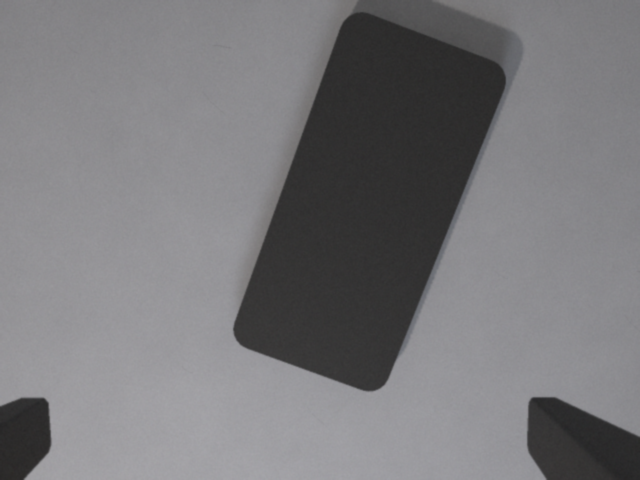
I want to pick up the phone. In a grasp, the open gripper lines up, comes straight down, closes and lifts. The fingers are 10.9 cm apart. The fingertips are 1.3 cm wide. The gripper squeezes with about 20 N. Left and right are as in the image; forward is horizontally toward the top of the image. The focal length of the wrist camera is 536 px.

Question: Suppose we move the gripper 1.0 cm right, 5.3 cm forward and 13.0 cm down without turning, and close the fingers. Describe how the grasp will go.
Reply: A finger hits the phone on the way in.

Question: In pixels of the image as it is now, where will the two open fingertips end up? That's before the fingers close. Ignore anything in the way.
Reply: (211, 183) and (449, 181)

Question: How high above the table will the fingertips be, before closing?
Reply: 0.5 cm

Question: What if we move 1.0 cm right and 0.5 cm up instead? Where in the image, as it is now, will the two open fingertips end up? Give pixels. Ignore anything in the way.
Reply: (83, 434) and (582, 434)

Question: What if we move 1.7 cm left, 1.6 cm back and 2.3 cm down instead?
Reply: (35, 438) and (431, 439)
